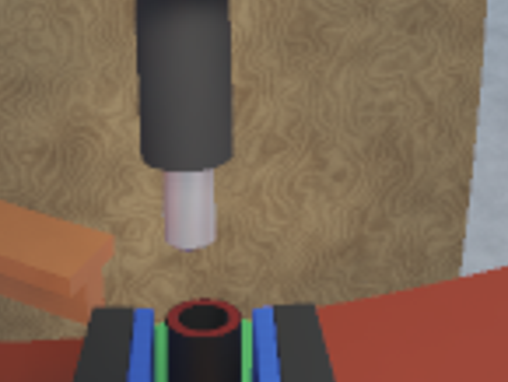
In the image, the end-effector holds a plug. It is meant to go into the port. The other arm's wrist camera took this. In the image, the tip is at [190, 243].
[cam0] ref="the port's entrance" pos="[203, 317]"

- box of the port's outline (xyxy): [177, 304, 229, 331]
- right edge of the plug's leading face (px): [207, 243]
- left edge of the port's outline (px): [177, 318]
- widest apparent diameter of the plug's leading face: 35 px
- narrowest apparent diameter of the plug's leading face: 15 px
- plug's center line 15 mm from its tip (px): [186, 120]
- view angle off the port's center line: 56°
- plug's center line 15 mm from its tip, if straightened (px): [189, 122]
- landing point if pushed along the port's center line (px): [190, 315]
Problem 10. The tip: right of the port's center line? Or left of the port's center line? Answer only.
left
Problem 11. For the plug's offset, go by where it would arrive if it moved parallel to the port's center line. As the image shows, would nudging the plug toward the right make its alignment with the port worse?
No
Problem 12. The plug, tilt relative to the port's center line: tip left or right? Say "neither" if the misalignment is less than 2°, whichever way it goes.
neither
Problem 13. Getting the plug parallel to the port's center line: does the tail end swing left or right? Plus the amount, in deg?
1° right
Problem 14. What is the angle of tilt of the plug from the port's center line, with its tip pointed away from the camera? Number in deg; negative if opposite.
-2
